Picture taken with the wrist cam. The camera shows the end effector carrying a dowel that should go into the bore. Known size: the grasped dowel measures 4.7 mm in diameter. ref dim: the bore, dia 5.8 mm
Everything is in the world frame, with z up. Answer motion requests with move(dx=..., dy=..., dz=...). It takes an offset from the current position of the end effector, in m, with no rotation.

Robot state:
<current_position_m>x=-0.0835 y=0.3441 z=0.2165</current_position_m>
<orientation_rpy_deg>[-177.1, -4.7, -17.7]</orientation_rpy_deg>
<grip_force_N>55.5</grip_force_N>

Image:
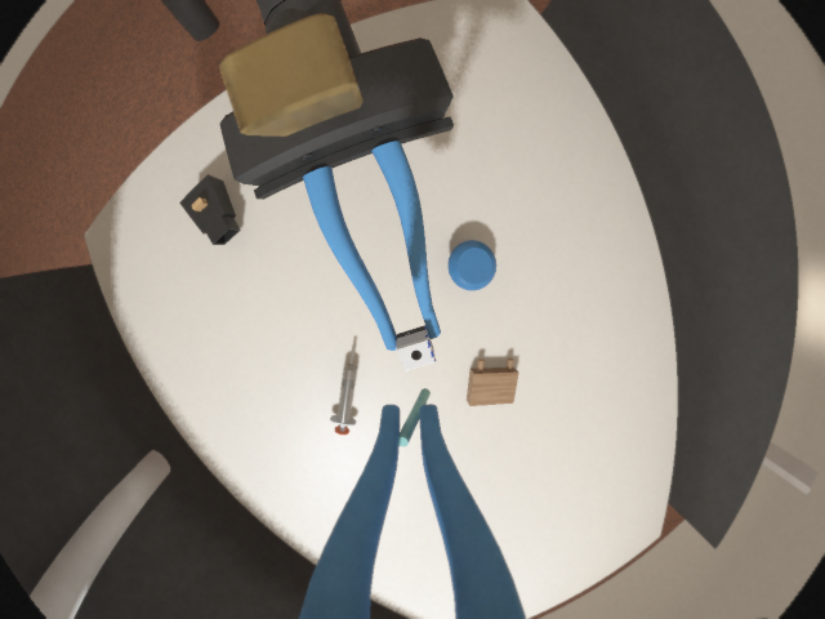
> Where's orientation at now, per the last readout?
[-177.1, -4.7, -17.7]
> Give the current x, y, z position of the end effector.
x=-0.0835 y=0.3441 z=0.2165
